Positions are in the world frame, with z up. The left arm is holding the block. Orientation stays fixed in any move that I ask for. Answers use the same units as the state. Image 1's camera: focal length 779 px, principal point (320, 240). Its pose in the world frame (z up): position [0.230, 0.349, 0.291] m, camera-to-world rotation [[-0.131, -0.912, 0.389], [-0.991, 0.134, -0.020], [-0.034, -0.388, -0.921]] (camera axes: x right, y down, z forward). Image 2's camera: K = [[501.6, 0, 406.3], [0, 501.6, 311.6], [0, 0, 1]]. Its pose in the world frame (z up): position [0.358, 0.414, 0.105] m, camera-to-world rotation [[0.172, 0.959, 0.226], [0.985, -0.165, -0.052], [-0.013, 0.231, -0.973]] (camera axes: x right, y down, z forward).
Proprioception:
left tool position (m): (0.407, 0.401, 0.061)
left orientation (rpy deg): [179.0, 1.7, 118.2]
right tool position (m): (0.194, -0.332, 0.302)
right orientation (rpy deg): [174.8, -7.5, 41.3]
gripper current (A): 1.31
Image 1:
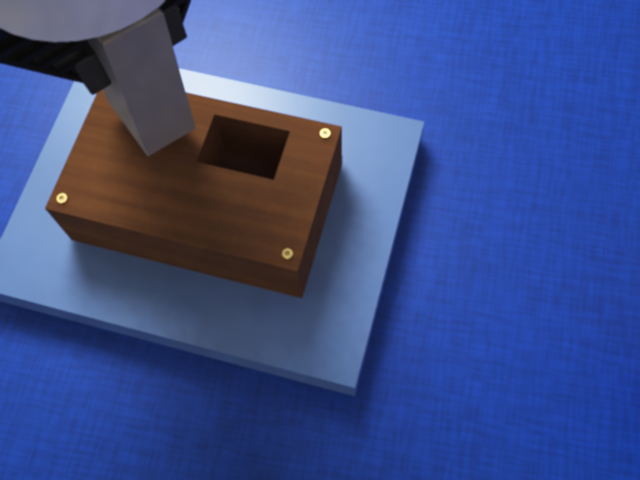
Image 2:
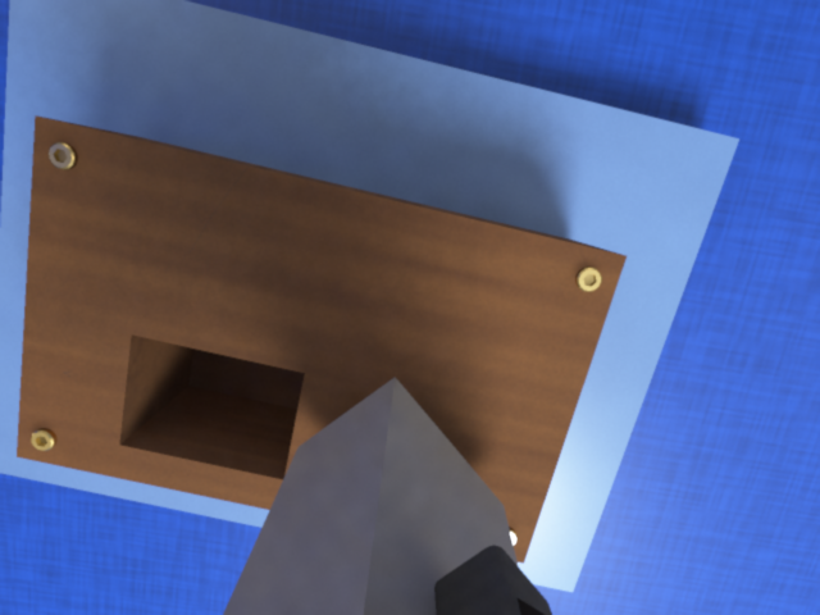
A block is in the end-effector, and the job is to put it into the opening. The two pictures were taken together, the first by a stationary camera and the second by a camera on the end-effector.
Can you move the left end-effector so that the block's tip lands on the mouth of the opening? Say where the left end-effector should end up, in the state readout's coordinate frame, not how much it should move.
(0.391, 0.366, 0.054)

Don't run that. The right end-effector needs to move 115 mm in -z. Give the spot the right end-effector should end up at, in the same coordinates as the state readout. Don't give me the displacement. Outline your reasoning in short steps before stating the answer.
Now at (0.194, -0.332, 0.302)
Move by (0.000, 0.000, -0.115)
x: 0.194 + 0.000 = 0.194
y: -0.332 + 0.000 = -0.332
z: 0.302 - 0.115 = 0.187
=> (0.194, -0.332, 0.187)
